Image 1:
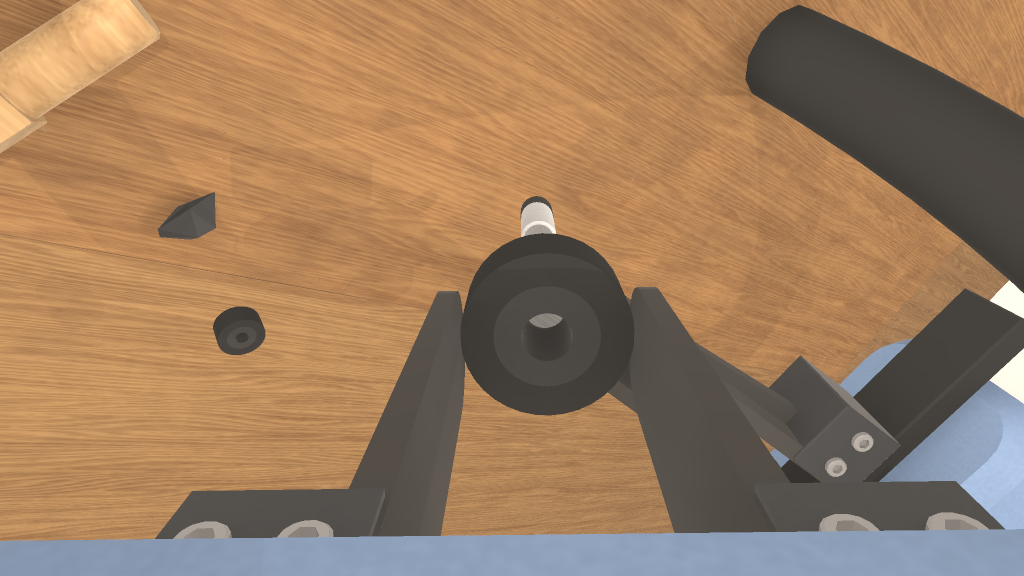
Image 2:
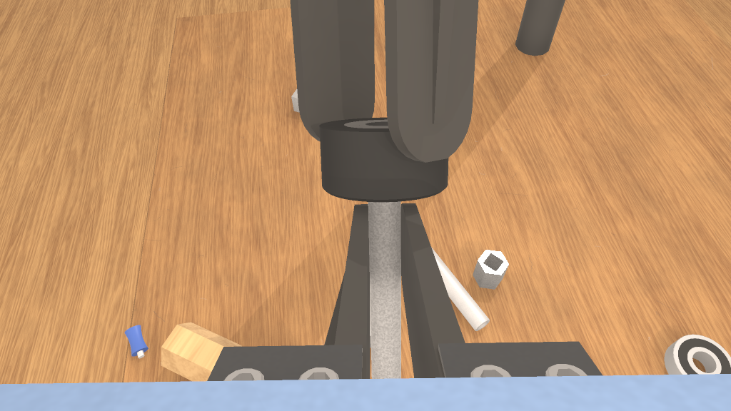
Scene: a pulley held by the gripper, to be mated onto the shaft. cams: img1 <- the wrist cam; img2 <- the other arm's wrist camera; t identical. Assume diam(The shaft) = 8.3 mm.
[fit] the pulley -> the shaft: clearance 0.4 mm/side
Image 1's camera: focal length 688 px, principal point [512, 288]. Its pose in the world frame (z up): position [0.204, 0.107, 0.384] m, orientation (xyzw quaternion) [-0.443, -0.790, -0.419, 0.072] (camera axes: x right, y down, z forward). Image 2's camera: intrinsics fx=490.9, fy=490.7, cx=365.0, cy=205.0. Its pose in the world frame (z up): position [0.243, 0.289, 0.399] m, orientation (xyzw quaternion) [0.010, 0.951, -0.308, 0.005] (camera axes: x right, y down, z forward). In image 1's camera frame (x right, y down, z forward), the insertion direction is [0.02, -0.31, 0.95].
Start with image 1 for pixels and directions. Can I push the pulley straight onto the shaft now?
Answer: Yes. It's lined up and straight, so guide it straight on.
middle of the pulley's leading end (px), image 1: [544, 308]
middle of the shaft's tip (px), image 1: [545, 308]
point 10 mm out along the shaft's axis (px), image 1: [546, 326]
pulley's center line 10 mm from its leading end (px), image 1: [546, 326]
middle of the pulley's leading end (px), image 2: [384, 186]
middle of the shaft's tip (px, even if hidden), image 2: [384, 187]
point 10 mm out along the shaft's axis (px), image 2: [383, 147]
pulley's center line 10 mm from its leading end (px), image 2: [384, 147]
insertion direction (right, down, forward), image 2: [0.02, 0.96, 0.27]
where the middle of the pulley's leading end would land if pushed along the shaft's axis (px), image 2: [384, 187]
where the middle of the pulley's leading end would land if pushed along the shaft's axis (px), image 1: [544, 307]
